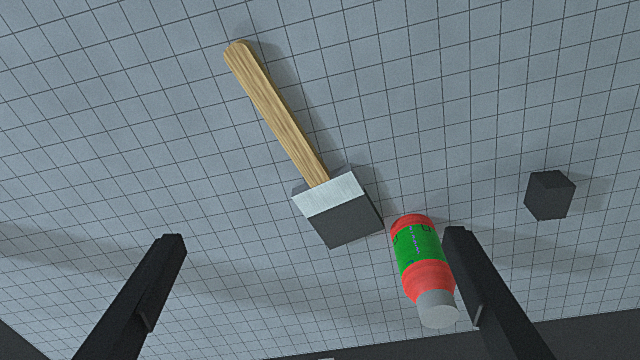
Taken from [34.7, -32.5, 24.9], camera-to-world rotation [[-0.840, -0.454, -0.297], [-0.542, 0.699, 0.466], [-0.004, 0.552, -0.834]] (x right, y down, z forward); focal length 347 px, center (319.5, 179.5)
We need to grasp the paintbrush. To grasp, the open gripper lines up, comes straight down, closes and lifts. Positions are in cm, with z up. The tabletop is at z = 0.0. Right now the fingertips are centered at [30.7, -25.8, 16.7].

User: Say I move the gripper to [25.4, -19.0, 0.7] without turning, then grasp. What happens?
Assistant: It's held firmly, and lifts cleanly.

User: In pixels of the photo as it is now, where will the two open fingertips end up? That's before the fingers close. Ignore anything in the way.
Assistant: [278, 184] and [376, 181]

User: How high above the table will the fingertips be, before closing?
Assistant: 0.7 cm

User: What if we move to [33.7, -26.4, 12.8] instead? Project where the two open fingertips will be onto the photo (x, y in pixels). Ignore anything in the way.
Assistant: [148, 130] and [365, 123]

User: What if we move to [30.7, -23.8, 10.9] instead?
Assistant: [209, 184] and [379, 179]

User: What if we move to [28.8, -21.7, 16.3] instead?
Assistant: [196, 317] and [402, 313]

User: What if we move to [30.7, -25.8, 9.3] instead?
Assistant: [233, 139] and [399, 134]

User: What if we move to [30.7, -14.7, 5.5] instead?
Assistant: [180, 228] and [292, 225]

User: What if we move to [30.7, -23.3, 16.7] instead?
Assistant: [159, 285] and [392, 280]

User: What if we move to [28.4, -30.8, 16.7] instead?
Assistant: [328, 165] and [633, 156]
